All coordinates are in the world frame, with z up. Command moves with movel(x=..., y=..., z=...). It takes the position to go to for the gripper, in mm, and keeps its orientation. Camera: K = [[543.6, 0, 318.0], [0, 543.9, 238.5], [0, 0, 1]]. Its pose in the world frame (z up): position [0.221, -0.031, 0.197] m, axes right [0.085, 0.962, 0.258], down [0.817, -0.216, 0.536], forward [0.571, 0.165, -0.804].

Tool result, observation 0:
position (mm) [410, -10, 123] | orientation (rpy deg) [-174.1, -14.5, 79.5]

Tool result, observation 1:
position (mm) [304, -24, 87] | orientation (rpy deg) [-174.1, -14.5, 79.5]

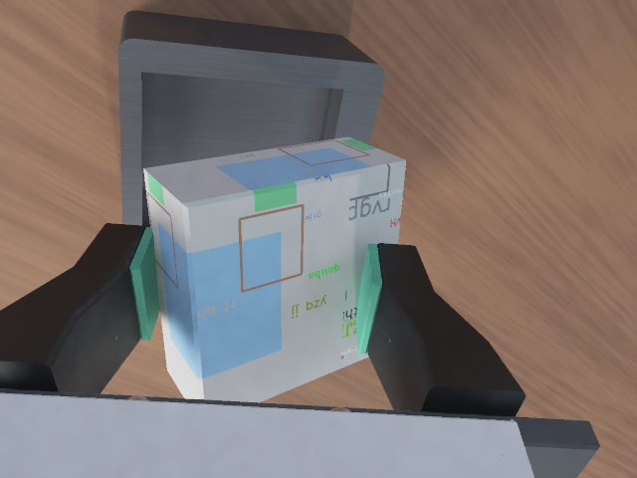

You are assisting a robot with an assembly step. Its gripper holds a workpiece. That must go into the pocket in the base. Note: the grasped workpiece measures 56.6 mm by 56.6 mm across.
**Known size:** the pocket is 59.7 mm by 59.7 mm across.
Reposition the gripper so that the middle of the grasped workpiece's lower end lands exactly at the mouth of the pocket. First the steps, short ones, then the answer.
Now at [304, -24, 87]
Move by [-5, 1, -37]
x: 304 - 5 = 299
y: -24 + 1 = -23
z: 87 - 37 = 50
Answer: movel(x=299, y=-23, z=50)
